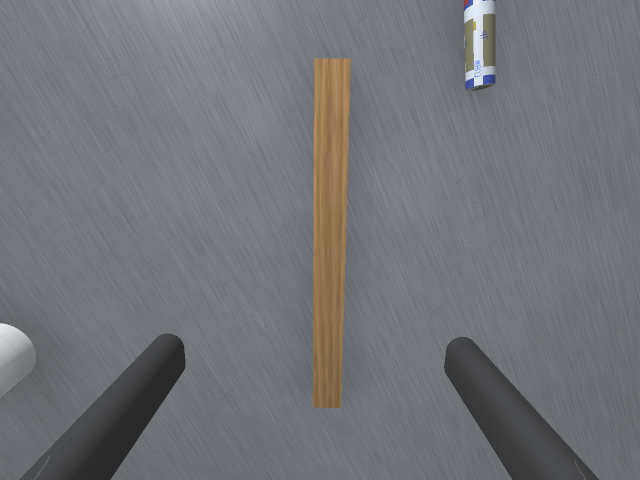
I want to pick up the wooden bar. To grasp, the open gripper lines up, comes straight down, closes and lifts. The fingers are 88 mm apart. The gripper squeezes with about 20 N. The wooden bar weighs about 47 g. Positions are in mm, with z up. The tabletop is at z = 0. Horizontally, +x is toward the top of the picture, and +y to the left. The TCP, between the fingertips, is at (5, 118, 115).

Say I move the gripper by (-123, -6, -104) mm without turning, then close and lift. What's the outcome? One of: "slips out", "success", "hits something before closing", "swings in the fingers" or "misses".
misses

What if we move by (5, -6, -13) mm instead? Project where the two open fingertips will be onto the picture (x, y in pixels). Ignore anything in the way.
(213, 322) and (448, 325)

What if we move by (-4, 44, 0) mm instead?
(54, 366) and (314, 369)
